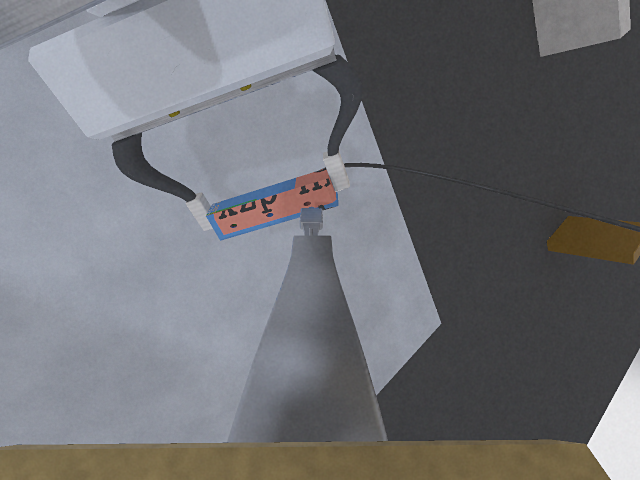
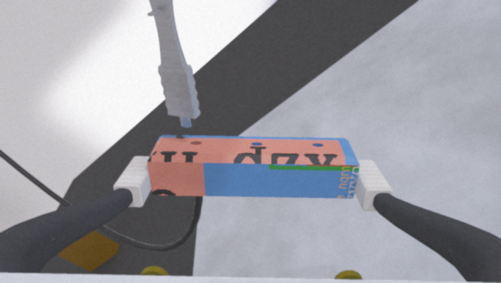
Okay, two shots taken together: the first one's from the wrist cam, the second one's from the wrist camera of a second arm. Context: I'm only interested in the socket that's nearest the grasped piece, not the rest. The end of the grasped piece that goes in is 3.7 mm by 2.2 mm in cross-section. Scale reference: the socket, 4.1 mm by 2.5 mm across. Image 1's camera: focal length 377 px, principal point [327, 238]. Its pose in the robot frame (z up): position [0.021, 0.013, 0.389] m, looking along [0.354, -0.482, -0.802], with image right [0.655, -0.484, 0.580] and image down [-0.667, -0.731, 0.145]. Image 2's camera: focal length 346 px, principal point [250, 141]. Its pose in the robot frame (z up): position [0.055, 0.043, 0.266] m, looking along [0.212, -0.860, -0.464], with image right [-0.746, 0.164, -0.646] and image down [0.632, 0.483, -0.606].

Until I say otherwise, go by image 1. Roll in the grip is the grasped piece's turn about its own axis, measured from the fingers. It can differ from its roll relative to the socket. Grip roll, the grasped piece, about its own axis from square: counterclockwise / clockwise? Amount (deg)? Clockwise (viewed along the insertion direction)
Can't tell exactly from this view: somewhere between 22° clockwise and 10° counterclockwise. I'd look again from closer, or from another side.
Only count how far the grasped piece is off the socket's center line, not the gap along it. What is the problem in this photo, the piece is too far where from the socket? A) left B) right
B
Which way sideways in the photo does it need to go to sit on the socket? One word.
left
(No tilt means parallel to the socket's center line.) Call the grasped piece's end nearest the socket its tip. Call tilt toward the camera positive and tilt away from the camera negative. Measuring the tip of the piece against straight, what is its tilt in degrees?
-8°
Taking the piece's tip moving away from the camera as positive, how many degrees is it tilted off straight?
8°
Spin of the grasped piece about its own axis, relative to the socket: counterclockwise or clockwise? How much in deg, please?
Unclear from this view: somewhere between 24° clockwise and 8° counterclockwise. I'd look again from closer, or from another side.
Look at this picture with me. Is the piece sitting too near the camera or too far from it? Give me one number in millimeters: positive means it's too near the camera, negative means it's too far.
+1.1 mm
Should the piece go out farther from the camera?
Yes
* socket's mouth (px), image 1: [307, 203]
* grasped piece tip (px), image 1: [311, 208]
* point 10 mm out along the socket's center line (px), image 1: [306, 213]
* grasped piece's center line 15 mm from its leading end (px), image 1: [311, 219]
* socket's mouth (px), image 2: [196, 142]
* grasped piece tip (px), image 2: [186, 125]
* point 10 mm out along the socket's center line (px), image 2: [194, 117]
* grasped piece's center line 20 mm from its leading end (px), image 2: [175, 71]
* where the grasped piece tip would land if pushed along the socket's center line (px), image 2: [188, 142]
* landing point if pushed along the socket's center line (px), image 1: [312, 202]
